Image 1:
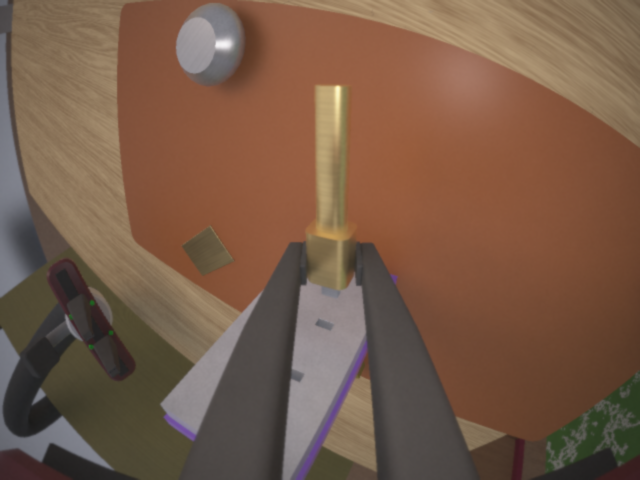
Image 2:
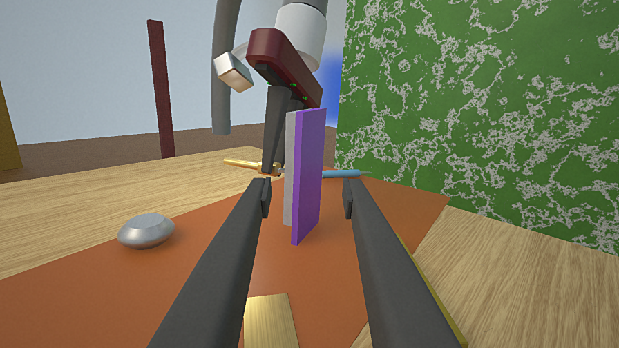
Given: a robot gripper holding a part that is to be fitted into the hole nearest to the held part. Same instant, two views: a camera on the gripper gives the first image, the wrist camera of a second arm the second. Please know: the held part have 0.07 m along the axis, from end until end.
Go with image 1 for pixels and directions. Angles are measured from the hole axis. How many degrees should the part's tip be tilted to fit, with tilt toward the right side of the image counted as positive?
-2.0°
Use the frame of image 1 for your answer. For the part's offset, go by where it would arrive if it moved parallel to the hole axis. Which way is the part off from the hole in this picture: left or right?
right
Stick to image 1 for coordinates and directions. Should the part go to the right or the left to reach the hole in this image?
The left
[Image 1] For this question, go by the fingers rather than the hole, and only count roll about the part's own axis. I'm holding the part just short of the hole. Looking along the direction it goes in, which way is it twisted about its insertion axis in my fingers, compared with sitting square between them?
Clockwise
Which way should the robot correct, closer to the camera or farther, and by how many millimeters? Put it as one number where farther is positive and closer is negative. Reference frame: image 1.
+1 mm
